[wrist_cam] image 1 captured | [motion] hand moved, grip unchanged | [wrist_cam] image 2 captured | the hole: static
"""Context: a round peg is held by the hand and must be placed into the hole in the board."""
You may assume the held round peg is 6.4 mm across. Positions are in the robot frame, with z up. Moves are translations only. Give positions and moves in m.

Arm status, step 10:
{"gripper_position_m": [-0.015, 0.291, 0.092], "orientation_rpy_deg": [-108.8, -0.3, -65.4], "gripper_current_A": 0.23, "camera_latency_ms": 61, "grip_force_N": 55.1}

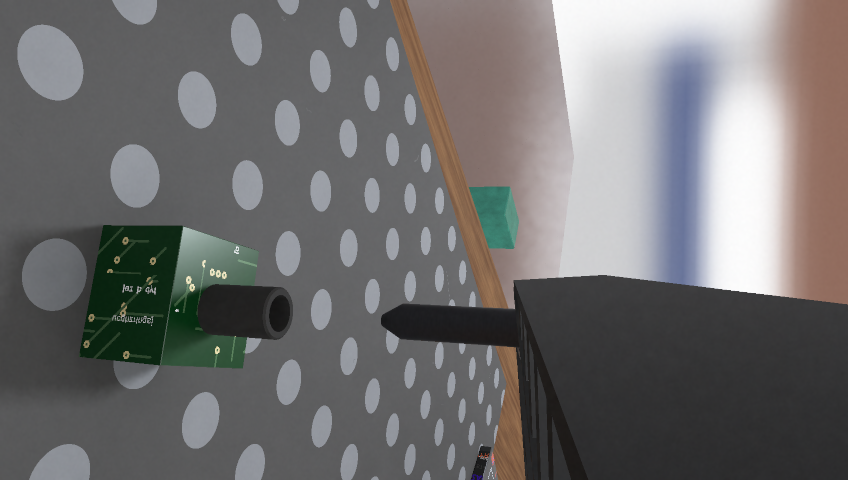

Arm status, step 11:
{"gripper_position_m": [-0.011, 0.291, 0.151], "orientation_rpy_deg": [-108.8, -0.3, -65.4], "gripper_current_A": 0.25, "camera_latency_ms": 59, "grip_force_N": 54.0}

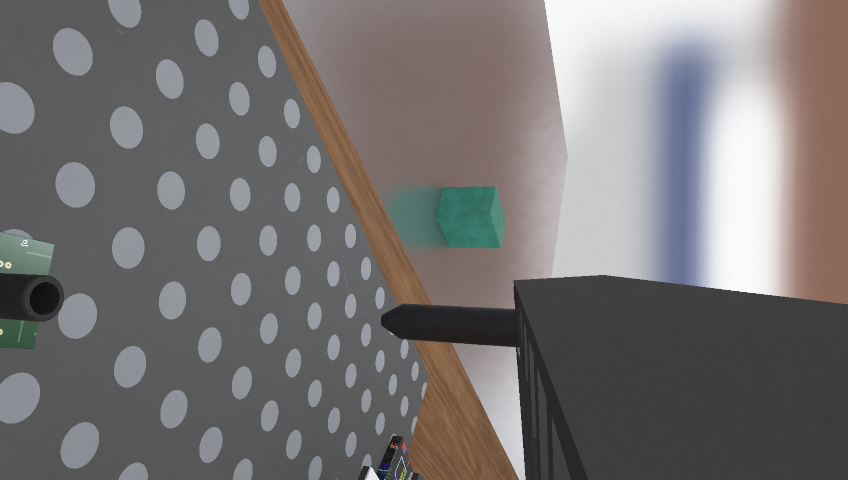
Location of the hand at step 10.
[-0.015, 0.291, 0.092]
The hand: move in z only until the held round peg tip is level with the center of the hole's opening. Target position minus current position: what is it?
[0.000, 0.000, -0.084]
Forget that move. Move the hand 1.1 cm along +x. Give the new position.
[0.000, 0.291, 0.151]
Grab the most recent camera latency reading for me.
59 ms
